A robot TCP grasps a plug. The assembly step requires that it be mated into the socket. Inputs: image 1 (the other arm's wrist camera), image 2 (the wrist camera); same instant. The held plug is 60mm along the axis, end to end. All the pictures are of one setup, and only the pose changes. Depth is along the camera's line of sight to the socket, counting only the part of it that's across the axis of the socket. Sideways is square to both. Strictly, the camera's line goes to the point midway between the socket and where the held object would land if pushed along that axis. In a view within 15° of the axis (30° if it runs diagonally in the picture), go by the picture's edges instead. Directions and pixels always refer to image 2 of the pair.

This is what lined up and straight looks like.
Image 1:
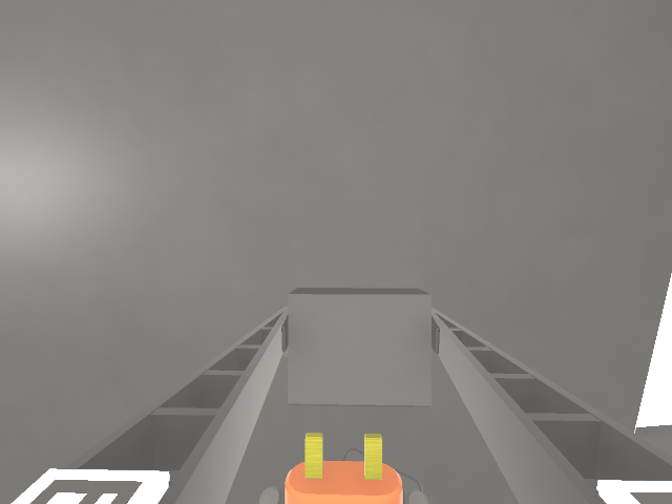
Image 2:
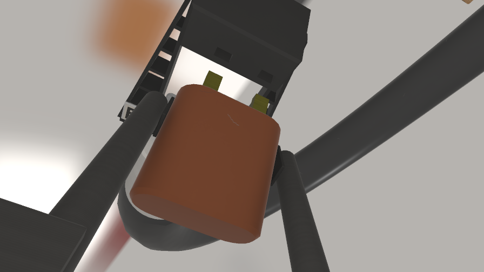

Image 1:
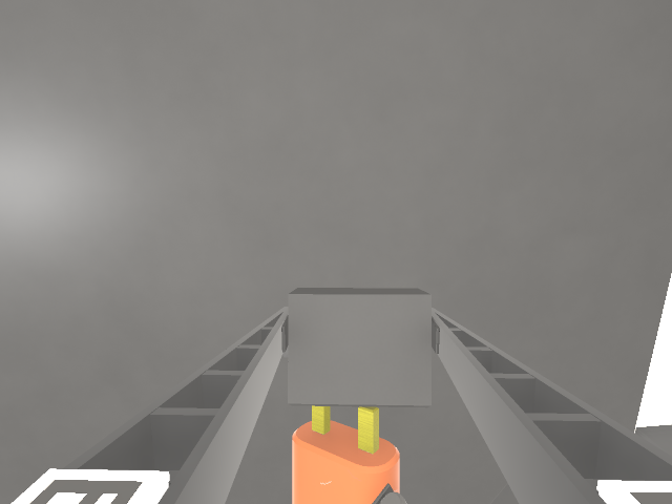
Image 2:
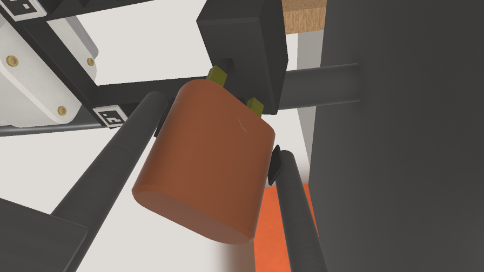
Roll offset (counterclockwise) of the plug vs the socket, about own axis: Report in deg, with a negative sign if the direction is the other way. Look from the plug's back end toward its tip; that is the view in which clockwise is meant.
34.6
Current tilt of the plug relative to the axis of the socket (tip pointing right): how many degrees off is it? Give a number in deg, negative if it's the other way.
0.0
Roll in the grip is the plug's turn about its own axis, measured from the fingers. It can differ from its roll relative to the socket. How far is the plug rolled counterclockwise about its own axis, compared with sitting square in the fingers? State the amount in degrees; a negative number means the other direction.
-19.2
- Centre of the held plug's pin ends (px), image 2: (238,87)
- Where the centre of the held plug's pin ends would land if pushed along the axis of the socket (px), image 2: (238,85)

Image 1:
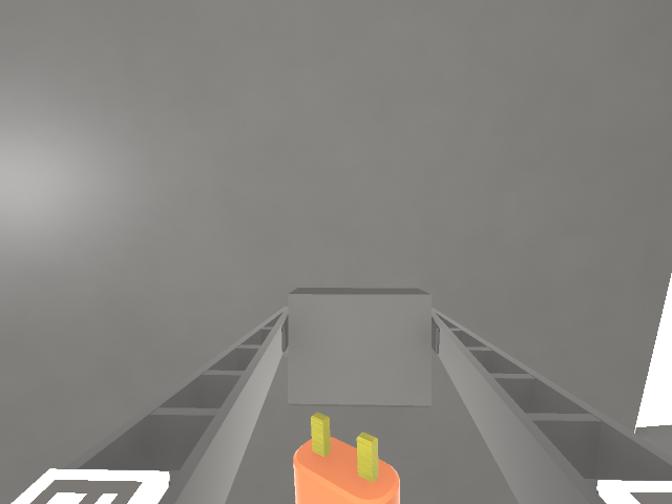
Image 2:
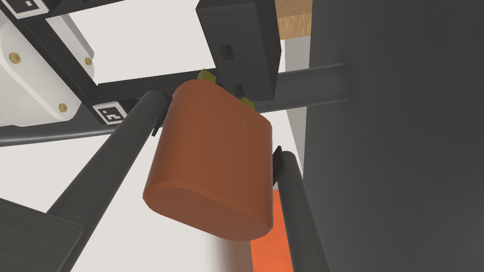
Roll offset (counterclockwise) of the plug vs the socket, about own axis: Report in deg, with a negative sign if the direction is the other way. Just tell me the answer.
36.3
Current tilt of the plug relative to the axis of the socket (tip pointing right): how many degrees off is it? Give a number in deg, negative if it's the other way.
-5.8
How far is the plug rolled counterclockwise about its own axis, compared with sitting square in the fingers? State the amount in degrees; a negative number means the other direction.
-16.4
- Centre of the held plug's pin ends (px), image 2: (227,88)
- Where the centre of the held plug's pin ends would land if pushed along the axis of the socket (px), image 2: (232,73)

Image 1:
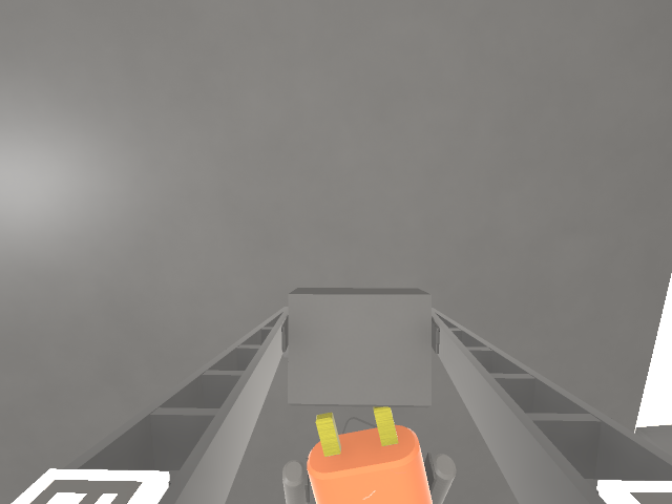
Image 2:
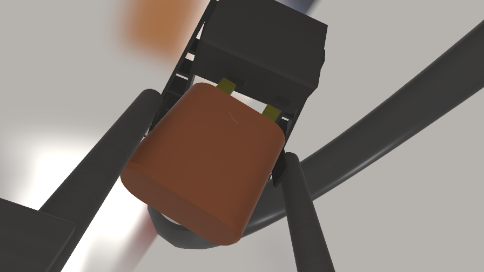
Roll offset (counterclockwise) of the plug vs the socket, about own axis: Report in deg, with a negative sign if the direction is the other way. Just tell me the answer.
1.8
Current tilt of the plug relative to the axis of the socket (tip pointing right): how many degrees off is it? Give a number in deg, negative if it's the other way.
11.4
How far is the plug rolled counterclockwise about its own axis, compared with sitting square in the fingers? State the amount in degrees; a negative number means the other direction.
5.8
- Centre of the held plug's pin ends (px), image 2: (250,96)
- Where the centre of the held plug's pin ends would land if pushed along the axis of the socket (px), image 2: (253,88)

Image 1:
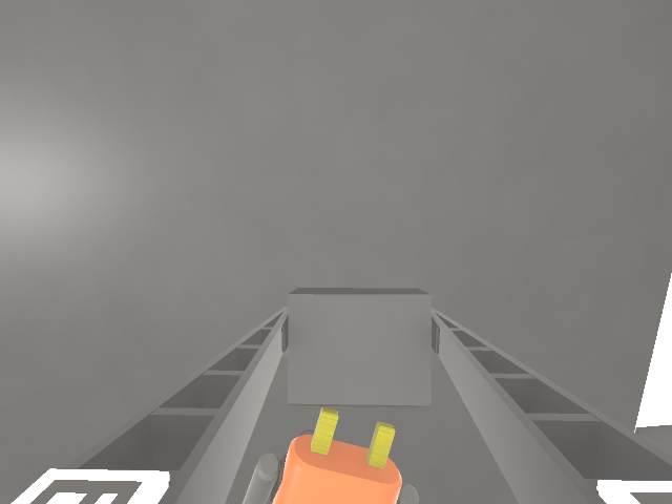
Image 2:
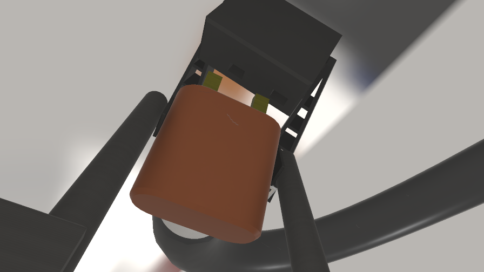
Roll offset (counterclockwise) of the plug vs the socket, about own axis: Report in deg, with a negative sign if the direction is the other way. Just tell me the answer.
-6.9
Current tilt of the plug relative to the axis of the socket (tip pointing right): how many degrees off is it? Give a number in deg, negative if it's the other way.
-16.2
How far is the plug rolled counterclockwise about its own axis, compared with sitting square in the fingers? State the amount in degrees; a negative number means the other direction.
1.3
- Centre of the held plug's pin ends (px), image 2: (238,87)
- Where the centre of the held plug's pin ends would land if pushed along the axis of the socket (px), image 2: (245,78)

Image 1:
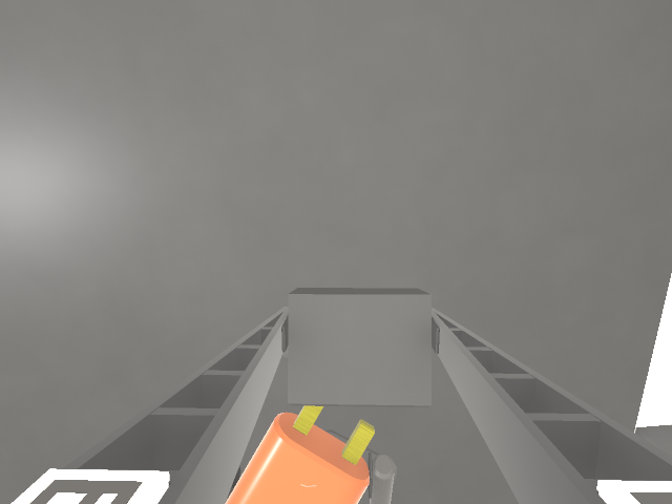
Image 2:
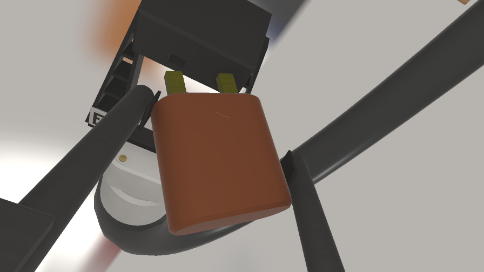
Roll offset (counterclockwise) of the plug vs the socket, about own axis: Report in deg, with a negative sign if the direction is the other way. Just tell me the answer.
0.0
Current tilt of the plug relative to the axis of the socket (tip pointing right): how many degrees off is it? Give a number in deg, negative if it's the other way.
-30.2
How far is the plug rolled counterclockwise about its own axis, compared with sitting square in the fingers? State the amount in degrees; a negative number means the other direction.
-0.1
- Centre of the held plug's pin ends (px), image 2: (199,74)
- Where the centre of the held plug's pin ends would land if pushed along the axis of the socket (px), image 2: (204,63)
